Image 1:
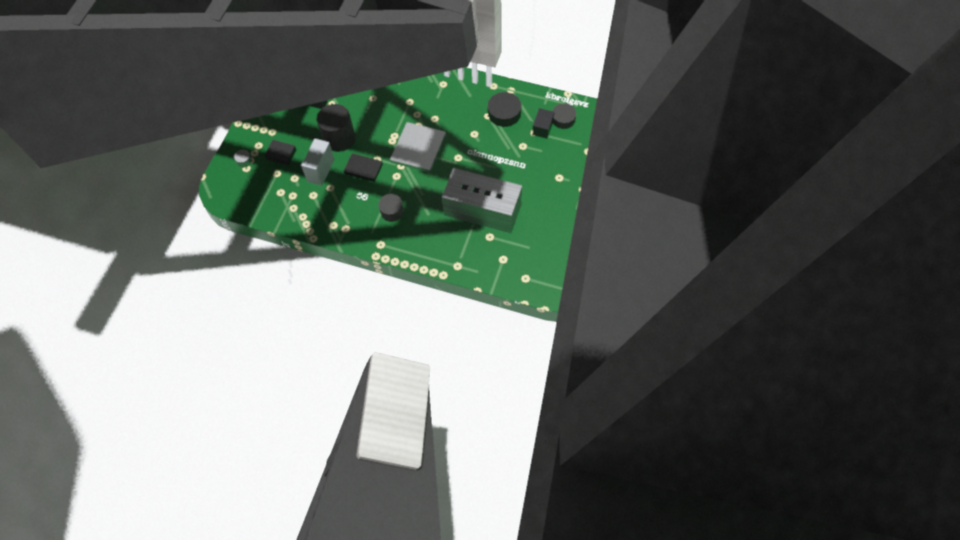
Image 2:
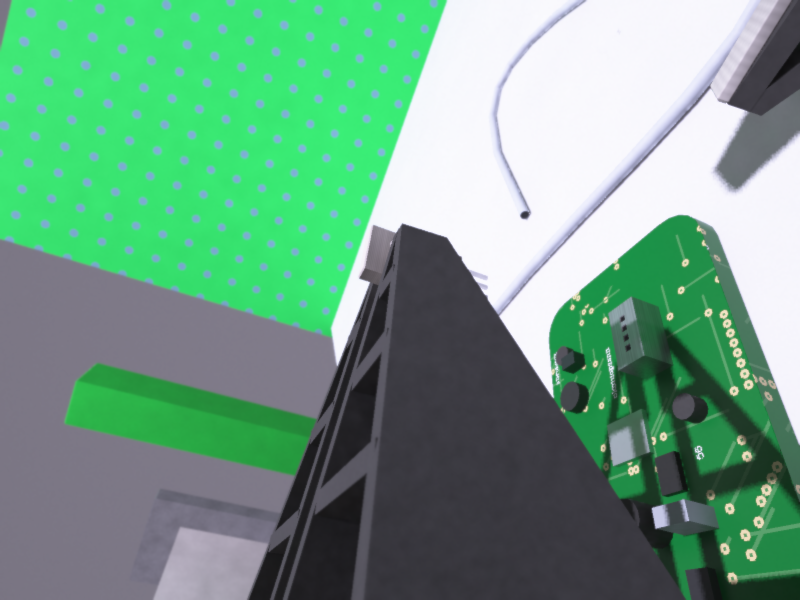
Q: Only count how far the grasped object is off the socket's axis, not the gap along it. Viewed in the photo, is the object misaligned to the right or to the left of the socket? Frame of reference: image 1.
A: Left
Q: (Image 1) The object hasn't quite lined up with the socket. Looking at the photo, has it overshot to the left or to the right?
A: It has overshot to the left.
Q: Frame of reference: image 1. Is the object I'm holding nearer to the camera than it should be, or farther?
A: It's farther than it should be.
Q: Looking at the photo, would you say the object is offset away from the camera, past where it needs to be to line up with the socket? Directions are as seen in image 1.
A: Yes
